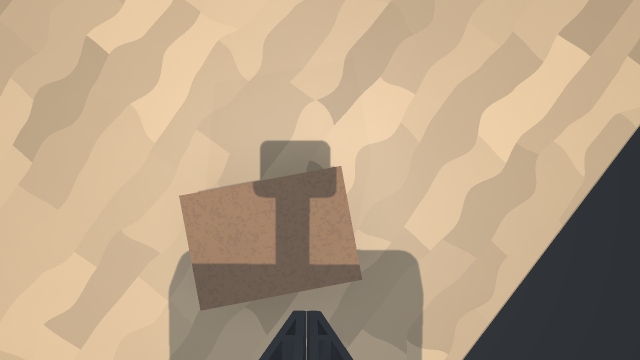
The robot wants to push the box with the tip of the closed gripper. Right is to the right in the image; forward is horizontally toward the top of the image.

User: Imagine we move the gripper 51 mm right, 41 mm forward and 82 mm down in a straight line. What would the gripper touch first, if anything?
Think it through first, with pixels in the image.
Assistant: Path of the gripper's tip: (306, 318) to (400, 194)
Height above the table: 146 mm to 64 mm
Nothing is in the way.
Answer: Nothing
